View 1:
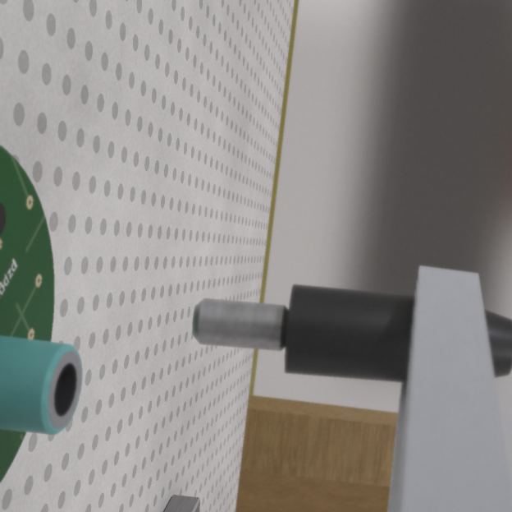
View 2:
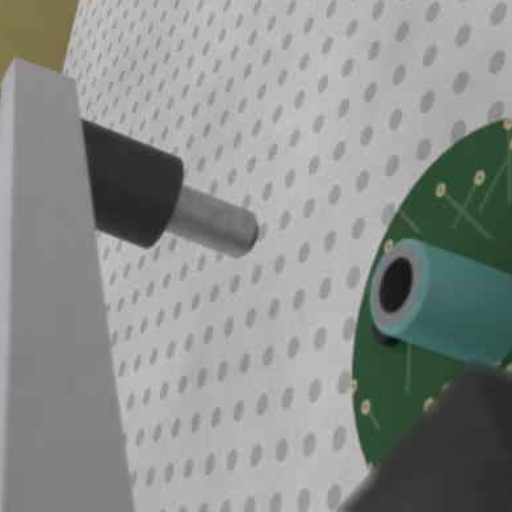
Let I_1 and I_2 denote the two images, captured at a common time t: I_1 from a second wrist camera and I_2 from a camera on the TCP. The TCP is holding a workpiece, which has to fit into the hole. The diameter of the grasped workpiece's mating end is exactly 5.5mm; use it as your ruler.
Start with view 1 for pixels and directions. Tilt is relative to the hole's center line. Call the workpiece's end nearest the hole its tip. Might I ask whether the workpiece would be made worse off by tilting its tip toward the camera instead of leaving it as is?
Yes
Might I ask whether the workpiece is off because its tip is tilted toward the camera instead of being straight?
Yes
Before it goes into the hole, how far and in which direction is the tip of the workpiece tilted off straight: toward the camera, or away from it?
3° toward the camera
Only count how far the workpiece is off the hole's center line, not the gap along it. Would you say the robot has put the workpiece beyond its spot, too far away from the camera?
Yes
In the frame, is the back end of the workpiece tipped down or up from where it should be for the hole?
up
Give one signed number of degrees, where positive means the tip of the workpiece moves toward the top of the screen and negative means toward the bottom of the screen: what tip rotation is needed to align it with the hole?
2
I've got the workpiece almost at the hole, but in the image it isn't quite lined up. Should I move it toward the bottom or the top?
bottom
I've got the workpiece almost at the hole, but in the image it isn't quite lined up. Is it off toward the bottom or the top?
top
